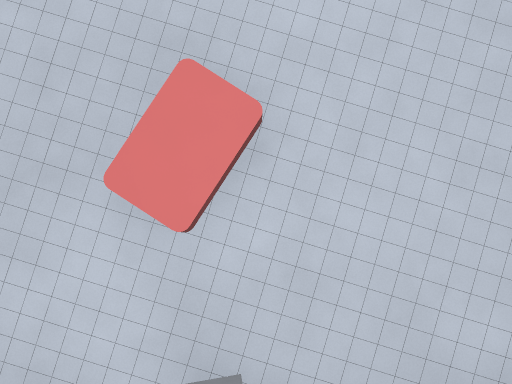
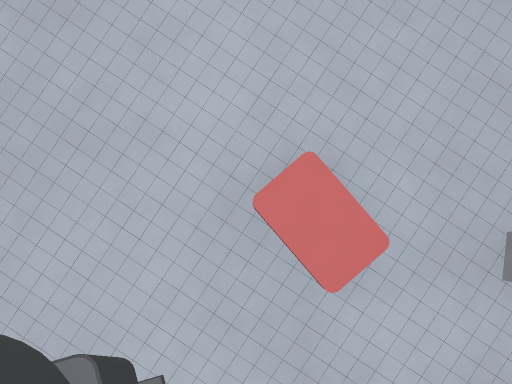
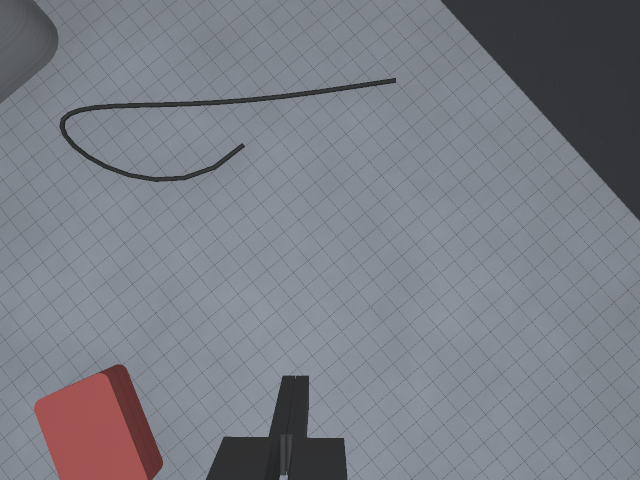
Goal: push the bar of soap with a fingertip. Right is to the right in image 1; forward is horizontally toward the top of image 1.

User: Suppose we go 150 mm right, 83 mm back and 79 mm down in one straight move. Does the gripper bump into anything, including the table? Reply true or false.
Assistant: false
